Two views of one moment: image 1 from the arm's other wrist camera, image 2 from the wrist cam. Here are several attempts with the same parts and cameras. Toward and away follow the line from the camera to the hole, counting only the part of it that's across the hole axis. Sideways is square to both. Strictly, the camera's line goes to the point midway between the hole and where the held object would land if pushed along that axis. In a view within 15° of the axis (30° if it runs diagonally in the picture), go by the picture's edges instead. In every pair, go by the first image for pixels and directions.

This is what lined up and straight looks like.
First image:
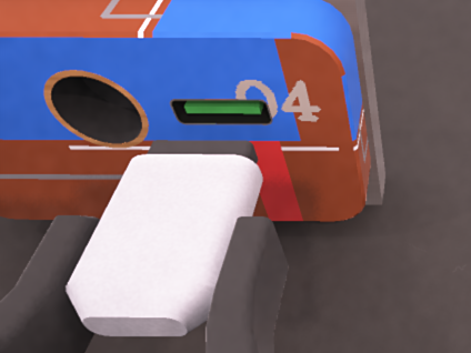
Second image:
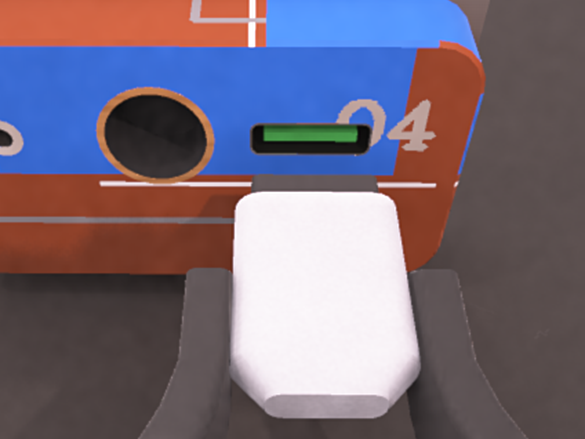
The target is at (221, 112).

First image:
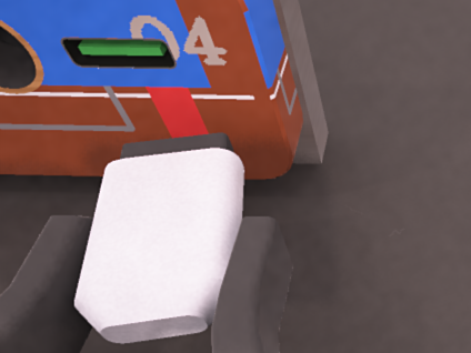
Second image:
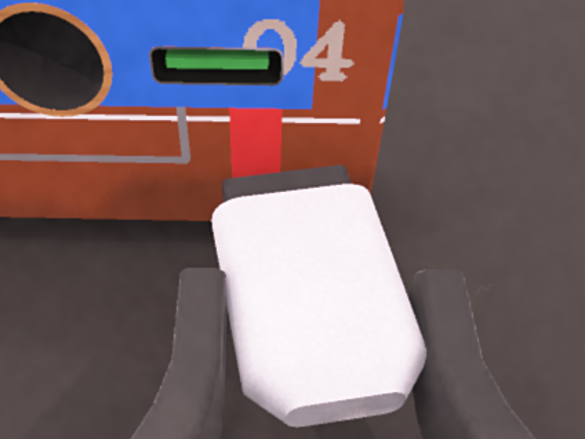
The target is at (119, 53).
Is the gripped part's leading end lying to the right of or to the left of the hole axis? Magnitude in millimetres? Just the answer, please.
17.8 mm right

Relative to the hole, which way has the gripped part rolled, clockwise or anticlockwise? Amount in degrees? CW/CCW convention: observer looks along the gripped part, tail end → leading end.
0 degrees

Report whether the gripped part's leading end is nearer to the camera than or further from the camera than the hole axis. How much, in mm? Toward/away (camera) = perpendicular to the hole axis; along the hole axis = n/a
2.5 mm further
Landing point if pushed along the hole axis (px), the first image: (198, 105)

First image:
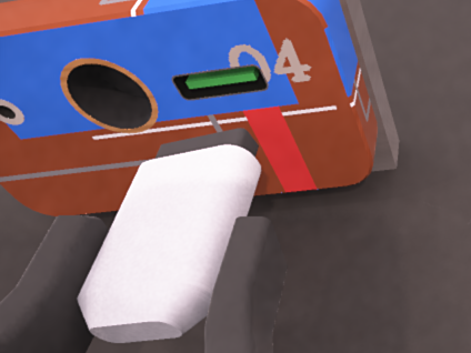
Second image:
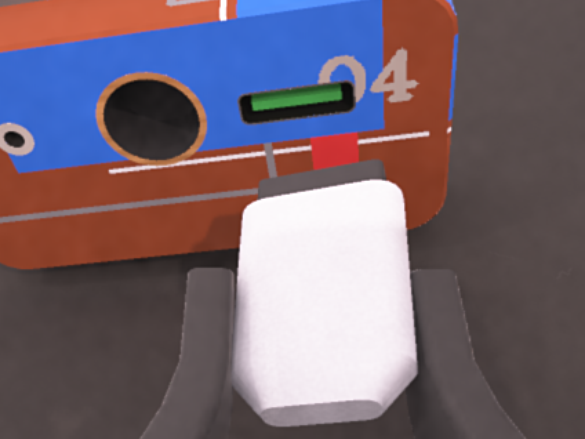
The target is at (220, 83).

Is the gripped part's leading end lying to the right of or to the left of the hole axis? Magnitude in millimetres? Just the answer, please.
3.0 mm right

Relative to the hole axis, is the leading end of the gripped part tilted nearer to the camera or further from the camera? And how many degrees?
5 degrees nearer

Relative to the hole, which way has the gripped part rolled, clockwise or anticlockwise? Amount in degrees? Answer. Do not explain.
8 degrees anticlockwise

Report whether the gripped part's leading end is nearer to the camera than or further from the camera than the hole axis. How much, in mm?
2.4 mm nearer
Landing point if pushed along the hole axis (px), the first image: (235, 81)

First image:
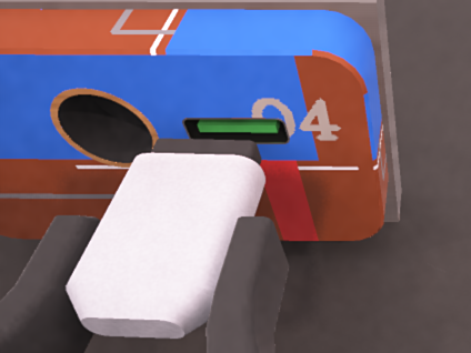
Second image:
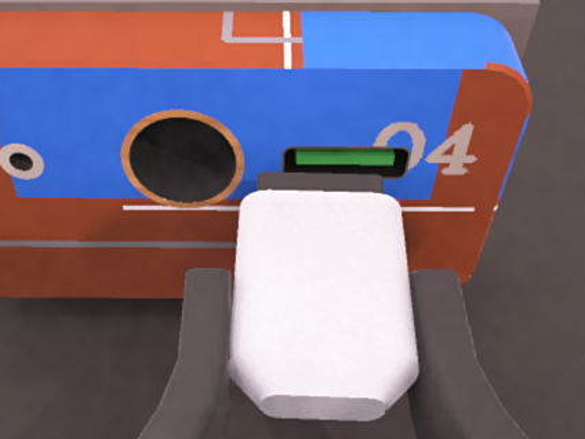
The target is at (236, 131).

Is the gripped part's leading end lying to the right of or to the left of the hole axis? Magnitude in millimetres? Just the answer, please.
3.7 mm left

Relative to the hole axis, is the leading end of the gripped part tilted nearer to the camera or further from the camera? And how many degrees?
2 degrees nearer

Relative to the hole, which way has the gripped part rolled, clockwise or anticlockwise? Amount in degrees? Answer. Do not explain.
0 degrees

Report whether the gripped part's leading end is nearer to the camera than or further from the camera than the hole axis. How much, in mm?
3.3 mm further
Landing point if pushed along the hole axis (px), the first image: (216, 134)
